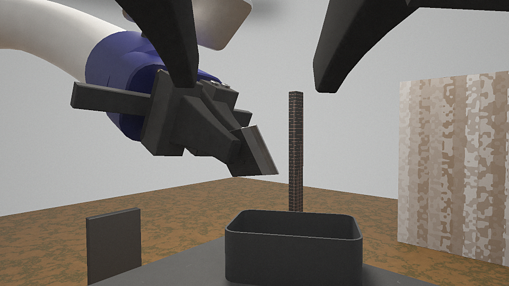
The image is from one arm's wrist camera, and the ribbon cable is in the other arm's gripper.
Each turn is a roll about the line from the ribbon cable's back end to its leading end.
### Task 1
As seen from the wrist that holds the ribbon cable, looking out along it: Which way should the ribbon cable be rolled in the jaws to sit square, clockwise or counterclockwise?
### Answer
Counterclockwise
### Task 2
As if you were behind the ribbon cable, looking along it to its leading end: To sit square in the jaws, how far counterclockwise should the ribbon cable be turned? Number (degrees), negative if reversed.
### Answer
29
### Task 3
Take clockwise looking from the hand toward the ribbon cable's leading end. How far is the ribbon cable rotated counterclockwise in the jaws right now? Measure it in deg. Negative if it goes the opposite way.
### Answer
-29
